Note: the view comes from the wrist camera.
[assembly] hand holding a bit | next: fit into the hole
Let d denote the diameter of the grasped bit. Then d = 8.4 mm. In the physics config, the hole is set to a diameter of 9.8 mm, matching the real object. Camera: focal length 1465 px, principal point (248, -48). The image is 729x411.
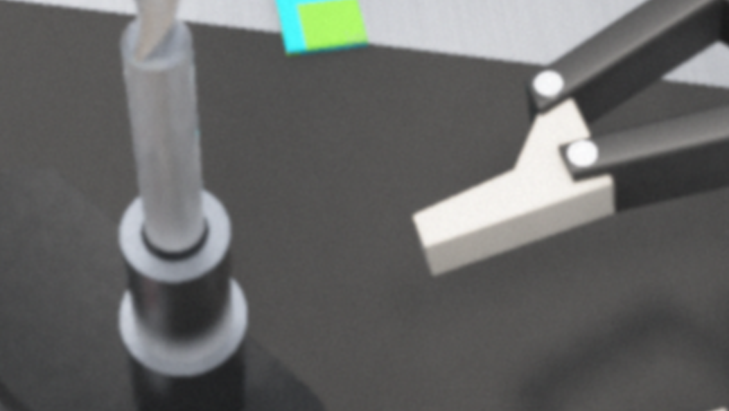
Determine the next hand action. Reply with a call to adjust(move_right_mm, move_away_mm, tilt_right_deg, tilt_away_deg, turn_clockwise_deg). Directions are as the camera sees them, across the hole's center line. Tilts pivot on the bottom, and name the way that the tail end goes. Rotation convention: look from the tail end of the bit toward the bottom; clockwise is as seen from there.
adjust(0.0, 0.0, 0, 0, 0)
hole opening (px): (174, 231)
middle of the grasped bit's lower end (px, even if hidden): (174, 227)
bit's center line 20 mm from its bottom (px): (166, 148)
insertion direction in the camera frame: [0.01, 0.65, 0.76]
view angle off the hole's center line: 30°
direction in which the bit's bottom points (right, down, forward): [0.01, 0.65, 0.76]
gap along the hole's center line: 1.2 mm
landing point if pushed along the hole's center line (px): (175, 231)
